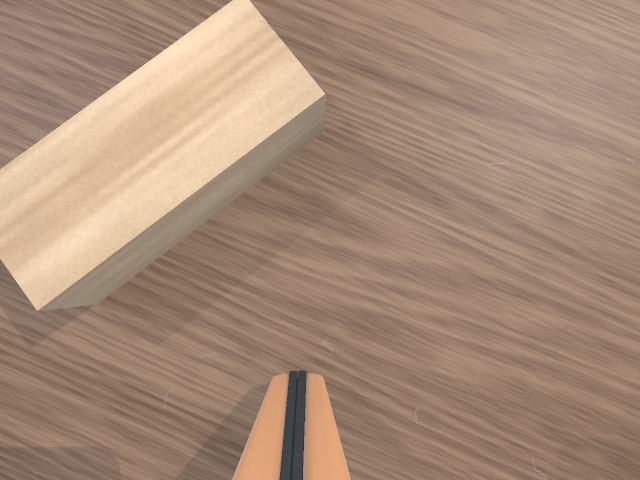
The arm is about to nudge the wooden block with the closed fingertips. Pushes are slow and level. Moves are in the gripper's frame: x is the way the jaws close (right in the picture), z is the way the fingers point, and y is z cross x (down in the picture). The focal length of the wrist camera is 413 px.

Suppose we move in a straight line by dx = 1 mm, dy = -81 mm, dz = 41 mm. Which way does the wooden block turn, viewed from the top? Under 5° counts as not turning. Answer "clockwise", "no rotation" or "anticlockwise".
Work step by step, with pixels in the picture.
The push goes from [298, 390] to [296, 14].
In the picture, it goes mostly up.
The center of mass is at [164, 161]. Projected to the push's height, it's at [171, 166].
The push's line passes right of the center of mass.
Pushing up, right of the center of mass, turns it counterclockwise.
Answer: anticlockwise

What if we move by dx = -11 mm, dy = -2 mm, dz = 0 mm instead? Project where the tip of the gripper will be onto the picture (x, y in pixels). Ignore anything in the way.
[251, 383]

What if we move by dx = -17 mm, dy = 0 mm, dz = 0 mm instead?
[225, 392]
